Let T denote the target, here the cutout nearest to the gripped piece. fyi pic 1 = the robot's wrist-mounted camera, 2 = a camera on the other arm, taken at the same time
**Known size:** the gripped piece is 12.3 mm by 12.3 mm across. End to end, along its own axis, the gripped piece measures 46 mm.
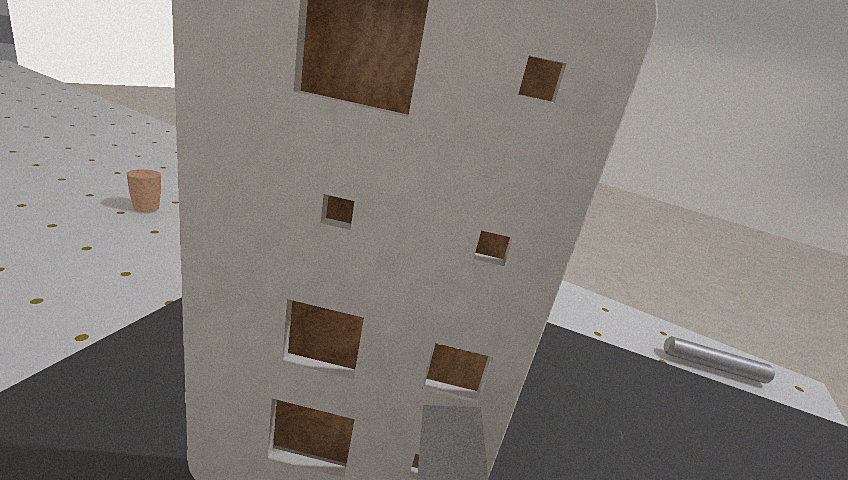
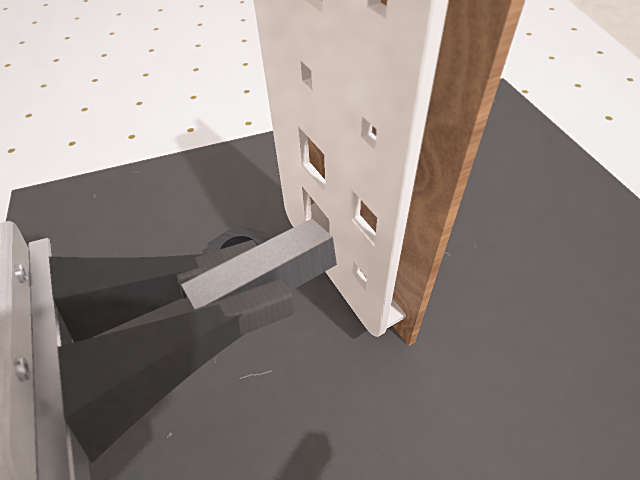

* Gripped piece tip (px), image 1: (451, 428)
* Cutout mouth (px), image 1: (456, 373)
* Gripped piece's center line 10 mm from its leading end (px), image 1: (451, 468)
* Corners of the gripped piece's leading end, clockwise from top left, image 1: (422, 405), (481, 407), (478, 450), (423, 448)
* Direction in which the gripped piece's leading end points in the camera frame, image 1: [0.05, -0.37, 0.93]
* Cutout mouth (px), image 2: (363, 218)
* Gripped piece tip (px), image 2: (324, 241)
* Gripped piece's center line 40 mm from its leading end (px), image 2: (213, 301)
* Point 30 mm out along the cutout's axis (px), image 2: (283, 256)
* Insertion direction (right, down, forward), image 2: [0.86, -0.41, 0.29]
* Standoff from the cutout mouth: 15.2 mm
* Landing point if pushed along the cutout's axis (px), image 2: (363, 223)
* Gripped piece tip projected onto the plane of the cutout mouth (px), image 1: (455, 380)
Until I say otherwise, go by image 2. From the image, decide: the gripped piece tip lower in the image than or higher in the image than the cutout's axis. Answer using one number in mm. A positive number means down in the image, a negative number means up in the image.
+1.4
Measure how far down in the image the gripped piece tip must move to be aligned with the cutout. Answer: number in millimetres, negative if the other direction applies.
-1.4
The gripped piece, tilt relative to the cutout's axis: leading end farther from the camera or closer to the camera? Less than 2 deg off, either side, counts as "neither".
Farther
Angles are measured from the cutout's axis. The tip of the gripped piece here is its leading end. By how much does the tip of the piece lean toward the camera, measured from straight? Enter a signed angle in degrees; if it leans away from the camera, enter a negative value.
-3°
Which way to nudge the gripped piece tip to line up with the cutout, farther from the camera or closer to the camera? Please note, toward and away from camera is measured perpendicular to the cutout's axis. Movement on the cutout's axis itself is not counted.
Closer
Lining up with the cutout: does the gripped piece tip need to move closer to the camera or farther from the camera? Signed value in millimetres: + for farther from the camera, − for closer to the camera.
-1.7
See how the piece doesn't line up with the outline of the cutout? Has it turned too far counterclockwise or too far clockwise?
counterclockwise
